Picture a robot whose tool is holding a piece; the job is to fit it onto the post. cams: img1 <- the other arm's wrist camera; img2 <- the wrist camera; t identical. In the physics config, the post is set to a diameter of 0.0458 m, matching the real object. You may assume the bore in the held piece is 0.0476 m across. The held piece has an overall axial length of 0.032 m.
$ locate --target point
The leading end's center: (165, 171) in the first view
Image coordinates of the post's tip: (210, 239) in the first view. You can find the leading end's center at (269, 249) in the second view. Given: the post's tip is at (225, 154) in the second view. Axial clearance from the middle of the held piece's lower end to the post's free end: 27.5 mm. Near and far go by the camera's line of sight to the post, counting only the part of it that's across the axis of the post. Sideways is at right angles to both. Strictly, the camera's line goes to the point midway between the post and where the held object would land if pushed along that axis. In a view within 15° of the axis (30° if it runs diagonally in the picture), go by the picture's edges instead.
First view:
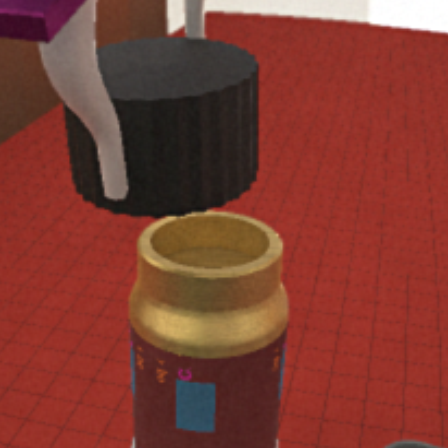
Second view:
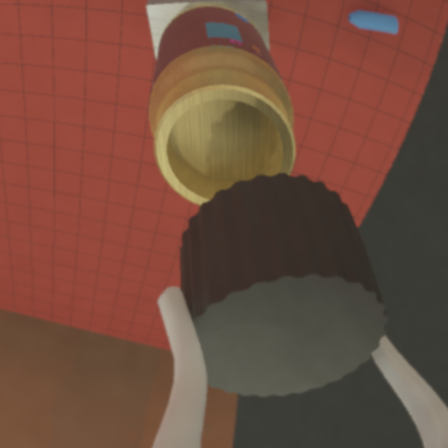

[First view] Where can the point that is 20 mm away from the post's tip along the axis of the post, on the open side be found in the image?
(211, 180)
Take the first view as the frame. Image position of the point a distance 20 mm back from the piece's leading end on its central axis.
(161, 105)
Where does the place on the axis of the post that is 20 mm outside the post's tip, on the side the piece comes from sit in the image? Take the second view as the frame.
(228, 192)
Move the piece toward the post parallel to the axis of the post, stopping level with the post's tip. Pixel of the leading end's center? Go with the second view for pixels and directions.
(261, 190)
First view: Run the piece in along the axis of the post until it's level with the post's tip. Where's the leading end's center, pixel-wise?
(166, 257)
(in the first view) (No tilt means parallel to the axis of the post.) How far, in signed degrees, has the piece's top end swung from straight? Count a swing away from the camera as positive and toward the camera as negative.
-6°
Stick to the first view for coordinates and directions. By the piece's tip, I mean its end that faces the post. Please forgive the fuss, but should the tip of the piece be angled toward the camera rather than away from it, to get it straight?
Yes
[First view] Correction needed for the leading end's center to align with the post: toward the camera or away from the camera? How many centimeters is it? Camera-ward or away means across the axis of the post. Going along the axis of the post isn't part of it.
1.23 cm away
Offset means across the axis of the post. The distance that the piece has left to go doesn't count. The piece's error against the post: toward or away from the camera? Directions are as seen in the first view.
Toward
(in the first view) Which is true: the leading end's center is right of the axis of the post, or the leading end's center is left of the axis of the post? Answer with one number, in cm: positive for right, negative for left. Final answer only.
-1.35
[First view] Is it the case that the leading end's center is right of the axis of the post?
No
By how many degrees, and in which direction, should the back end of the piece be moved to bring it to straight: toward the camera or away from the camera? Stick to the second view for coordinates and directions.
3°, toward the camera
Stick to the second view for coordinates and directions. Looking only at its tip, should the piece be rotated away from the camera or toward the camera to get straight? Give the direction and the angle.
Away from the camera, 3°
